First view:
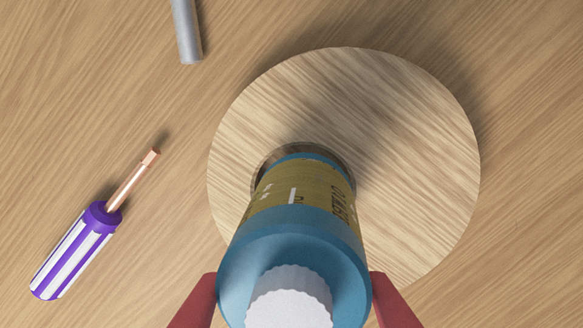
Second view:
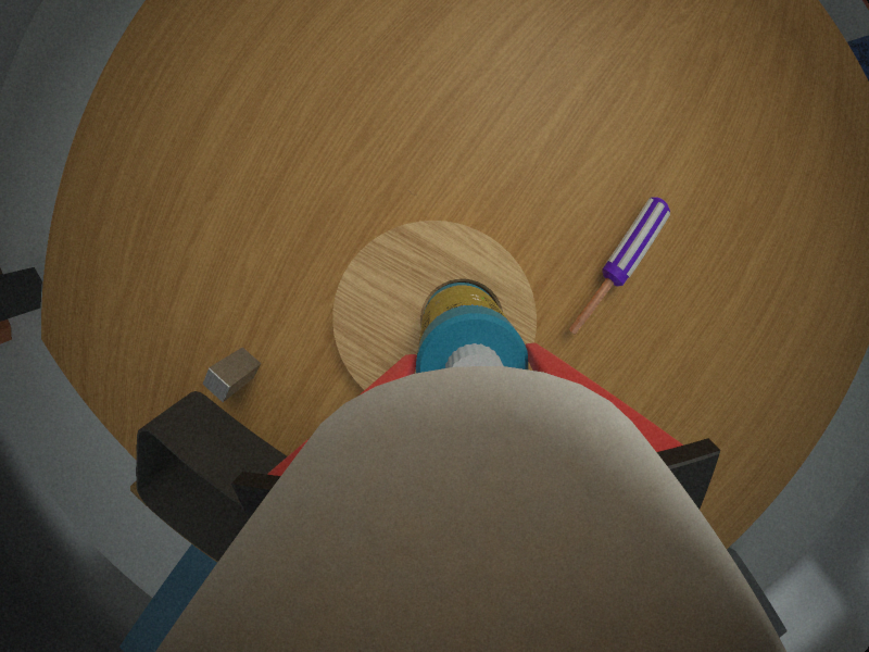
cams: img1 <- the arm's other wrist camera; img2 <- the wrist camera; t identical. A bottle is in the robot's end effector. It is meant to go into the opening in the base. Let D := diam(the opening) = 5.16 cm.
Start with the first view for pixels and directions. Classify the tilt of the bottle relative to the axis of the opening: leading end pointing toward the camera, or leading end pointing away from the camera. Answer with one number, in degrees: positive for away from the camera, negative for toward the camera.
1

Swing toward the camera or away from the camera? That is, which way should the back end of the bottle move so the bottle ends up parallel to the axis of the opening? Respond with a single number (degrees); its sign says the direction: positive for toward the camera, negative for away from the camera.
-1
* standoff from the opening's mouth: 1 mm
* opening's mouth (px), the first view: (303, 193)
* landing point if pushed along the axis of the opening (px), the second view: (460, 318)

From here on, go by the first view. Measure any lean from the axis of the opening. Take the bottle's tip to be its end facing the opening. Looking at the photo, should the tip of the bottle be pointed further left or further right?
It should be pointed further left.

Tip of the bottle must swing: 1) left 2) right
1
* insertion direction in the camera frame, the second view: [0.06, -0.26, 0.96]

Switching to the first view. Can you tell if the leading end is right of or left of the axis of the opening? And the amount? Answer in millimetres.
right, 1 mm

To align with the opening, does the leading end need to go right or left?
left
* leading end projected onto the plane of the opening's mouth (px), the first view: (304, 195)
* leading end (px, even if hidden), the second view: (460, 318)

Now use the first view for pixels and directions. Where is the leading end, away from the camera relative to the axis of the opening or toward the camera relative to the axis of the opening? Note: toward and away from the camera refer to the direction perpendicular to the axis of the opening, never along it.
away

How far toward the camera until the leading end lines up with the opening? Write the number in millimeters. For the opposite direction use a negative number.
2
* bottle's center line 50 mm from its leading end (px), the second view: (466, 344)
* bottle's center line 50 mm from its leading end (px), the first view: (298, 244)
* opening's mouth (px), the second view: (462, 320)
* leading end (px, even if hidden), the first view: (304, 196)
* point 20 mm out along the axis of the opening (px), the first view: (302, 209)
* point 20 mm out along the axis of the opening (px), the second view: (463, 328)

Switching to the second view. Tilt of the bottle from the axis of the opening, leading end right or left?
left
